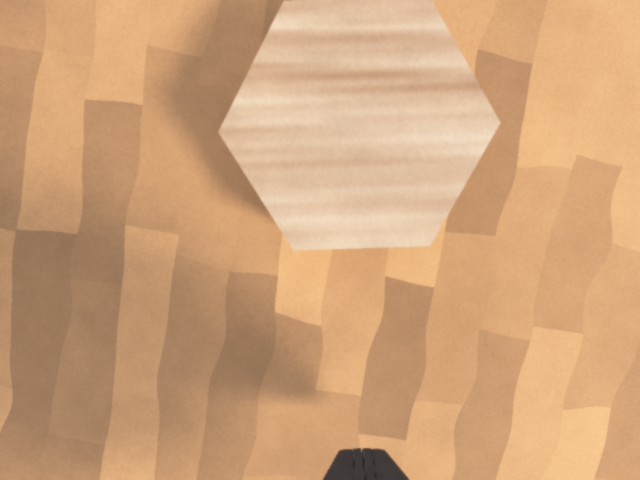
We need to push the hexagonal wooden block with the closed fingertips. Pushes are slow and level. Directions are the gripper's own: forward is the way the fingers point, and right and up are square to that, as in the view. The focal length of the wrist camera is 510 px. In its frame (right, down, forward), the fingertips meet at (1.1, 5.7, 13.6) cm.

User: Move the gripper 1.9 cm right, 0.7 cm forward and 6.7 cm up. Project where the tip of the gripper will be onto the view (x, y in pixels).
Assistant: (437, 202)

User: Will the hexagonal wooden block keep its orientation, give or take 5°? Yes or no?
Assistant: No

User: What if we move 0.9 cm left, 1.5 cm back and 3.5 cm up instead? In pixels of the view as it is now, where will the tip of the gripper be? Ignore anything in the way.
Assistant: (329, 359)

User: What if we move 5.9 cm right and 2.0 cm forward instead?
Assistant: (550, 409)

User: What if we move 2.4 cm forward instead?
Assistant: (355, 405)
